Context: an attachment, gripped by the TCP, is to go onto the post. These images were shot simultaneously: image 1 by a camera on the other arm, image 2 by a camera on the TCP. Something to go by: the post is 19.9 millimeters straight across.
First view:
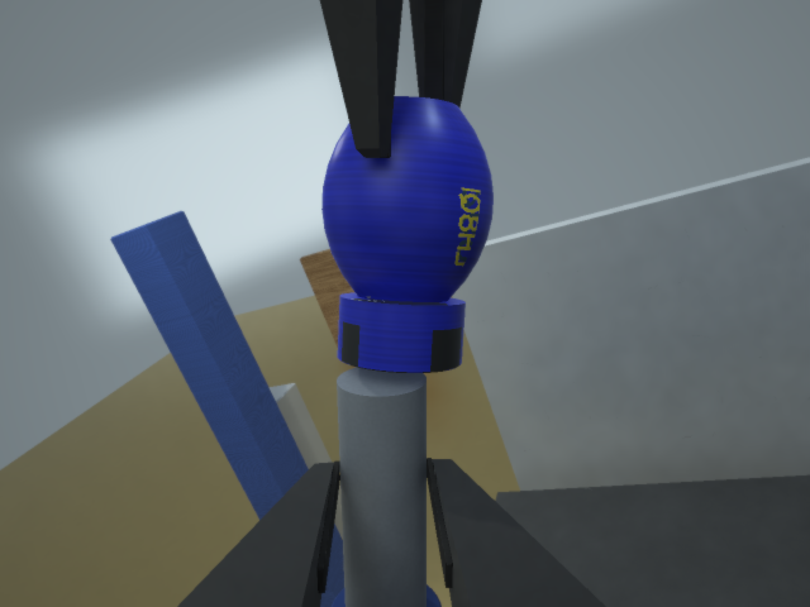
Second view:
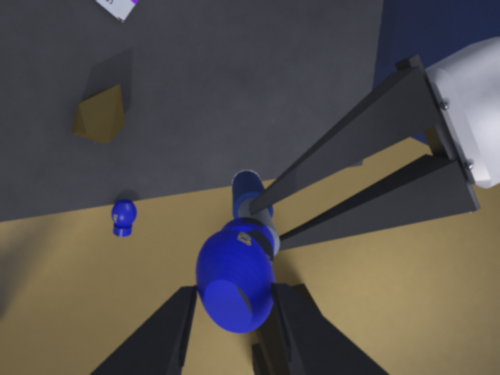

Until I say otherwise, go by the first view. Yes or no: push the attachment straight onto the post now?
No. Tilt the attachment's back end 4 degrees to the left and 7 degrees nearer to the camera, pivoting on its leading end. Move the attachment 4 mm to the left and 6 mm nearer to the camera. Then guide it straight on.
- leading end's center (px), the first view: (399, 359)
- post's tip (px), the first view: (381, 378)
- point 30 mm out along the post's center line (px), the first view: (379, 243)
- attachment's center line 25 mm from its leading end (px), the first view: (405, 251)
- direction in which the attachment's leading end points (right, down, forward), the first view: [-0.05, 0.99, 0.10]
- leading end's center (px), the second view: (245, 244)
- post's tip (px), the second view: (260, 244)
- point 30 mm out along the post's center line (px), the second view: (266, 269)
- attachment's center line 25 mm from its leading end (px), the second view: (239, 265)
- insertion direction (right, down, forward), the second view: [-0.05, -0.20, 0.98]
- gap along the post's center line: 2 mm
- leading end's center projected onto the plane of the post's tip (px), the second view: (245, 242)
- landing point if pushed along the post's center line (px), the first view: (399, 368)
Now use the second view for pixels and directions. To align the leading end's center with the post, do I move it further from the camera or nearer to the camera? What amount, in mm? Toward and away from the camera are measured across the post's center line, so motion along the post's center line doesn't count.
2 mm further
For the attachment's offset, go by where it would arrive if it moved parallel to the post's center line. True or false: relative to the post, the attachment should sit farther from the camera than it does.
True
